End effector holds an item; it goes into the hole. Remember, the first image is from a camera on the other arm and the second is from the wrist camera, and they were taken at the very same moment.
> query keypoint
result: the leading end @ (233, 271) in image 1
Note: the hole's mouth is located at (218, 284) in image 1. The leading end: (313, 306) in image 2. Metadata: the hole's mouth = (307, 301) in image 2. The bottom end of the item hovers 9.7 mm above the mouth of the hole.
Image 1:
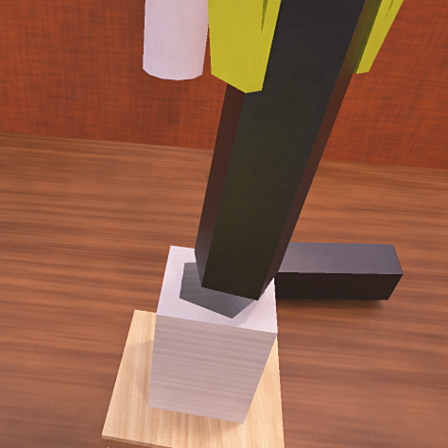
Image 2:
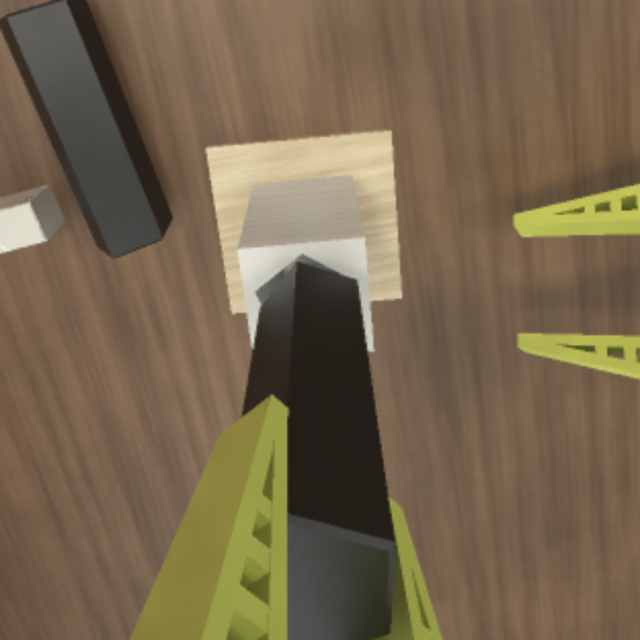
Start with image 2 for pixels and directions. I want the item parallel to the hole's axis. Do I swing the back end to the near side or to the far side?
Far side
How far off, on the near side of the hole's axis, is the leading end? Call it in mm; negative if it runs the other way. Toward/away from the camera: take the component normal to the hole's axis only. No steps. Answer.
4.2
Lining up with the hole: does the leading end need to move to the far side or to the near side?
Far side
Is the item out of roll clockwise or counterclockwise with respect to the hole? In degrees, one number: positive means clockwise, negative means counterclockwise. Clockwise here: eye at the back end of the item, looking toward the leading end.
-12
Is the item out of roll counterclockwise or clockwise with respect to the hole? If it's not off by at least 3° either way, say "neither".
Counterclockwise
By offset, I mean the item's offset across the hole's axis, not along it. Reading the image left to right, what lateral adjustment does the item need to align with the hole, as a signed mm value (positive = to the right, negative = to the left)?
-1.9 mm
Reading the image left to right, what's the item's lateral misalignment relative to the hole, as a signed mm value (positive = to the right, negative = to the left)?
+1.9 mm
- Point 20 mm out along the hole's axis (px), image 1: (227, 244)
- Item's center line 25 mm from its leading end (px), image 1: (249, 214)
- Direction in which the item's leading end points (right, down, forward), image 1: [-0.08, 0.73, 0.68]
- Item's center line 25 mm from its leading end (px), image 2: (313, 351)
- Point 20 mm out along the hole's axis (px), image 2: (307, 336)
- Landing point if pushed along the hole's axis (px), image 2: (313, 290)
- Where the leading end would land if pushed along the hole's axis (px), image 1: (228, 290)
